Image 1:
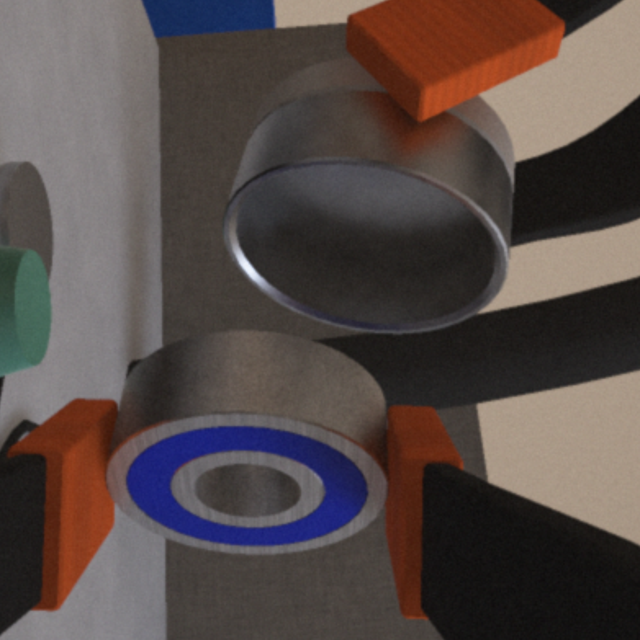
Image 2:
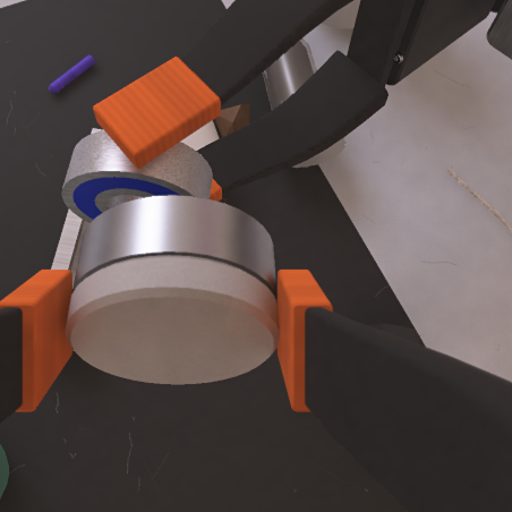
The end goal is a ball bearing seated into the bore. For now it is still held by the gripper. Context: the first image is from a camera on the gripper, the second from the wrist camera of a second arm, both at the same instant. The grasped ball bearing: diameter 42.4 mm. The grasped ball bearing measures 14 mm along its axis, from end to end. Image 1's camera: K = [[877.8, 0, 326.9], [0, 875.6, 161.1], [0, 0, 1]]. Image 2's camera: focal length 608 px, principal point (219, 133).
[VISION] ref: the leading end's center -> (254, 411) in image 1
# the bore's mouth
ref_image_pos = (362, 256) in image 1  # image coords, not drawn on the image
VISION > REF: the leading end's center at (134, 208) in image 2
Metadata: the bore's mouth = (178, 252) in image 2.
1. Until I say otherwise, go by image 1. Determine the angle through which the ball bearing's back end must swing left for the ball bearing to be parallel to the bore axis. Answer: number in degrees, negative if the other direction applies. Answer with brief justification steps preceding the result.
Leading end at (254, 411)
10 mm back along its center line: (249, 469)
If it were straight, that would be at (239, 471)
The difference has a component of 9.7 px right
At about 6.53 px/mm, that's 9.7 / 6.53 = 1.5 mm
Its back end leans asin(1.5 / 10) = 9° that way, so its leading end points left
Final answer: 9
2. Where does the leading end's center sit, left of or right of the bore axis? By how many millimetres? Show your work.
Leading end at (254, 411), bore at (362, 256)
Gap along the axis ≈ 23.2 mm
Pushed straight in, it lands at (284, 292)
Its miss has a component of 67.4 px left
Scale that way ≈ 5.83 px/mm
Offset = 67.4 / 5.83 = 11.6 mm
Final answer: Left, 11.6 mm
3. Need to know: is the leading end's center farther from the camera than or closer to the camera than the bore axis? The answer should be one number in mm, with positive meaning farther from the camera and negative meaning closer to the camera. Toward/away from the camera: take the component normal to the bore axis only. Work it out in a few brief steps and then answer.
Image 1: leading end at (254, 411), bore at (362, 256)
Image 2: leading end at (134, 208), bore at (178, 252)
Let g be the gap along the axis, d the offset away from image 1's camera, and s the offset to the right in image 1
s ≈ -11.6 mm
In image 1 it looks 27.8 mm out along the axis: 0.81 g + 0.58 d + 0.03 s = 27.8
In image 2 it looks -13.2 mm across the axis (right is positive): -0.98 d - 0.2 s = -13.2
Solving: g = 23.4 mm, d = 15.8 mm
Final answer: 15.8
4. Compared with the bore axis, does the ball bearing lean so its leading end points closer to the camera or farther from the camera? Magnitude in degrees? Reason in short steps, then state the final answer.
If it were straight, the ball bearing would be seen about 66° from end-on
It's seen about 58° from end-on
Its back end leans 66 - 58 = 8° closer to the camera, so its leading end points farther from the camera
Final answer: Farther, 8 degrees
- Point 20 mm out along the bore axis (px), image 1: (341, 363)
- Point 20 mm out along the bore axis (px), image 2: (181, 188)
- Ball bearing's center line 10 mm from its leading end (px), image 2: (141, 178)
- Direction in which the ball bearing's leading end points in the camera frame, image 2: [-0.12, 0.83, -0.55]
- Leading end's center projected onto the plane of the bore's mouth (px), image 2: (126, 279)
